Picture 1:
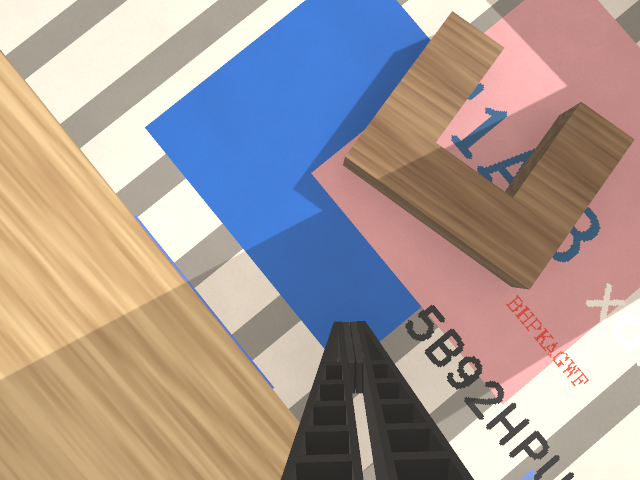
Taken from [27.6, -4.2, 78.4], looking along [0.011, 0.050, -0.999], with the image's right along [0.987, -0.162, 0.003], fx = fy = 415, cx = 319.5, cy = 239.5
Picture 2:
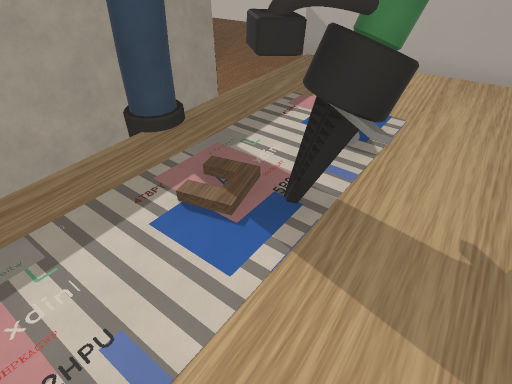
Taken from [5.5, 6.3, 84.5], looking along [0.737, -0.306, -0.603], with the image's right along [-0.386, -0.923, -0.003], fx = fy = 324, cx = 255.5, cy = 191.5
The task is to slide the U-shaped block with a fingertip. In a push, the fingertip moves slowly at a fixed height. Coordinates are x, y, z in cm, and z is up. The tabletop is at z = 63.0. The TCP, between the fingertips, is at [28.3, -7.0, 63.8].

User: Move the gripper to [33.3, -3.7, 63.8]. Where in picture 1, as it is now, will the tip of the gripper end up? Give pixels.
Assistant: [474, 220]

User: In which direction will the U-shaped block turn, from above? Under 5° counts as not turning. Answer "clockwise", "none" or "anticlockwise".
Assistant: anticlockwise
